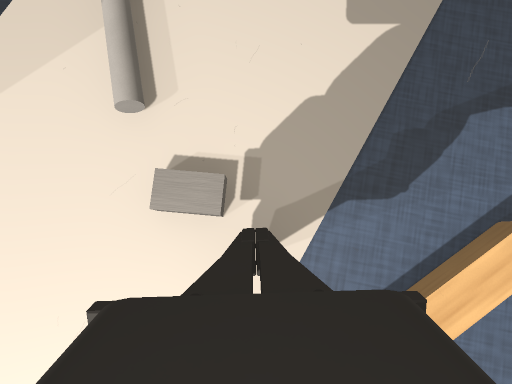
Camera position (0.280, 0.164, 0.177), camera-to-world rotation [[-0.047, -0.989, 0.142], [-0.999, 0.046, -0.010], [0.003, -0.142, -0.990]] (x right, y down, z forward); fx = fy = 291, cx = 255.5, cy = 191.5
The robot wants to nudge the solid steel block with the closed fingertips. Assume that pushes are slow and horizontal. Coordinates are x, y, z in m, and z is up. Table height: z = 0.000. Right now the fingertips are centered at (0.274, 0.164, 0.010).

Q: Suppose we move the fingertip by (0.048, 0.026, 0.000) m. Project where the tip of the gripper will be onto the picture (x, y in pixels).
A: (206, 163)

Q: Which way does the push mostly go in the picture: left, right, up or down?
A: up

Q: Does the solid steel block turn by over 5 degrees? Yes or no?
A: Yes

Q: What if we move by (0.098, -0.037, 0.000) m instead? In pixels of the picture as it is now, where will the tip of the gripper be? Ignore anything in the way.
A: (308, 78)

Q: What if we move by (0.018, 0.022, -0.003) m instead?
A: (216, 213)

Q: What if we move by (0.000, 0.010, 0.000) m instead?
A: (236, 244)
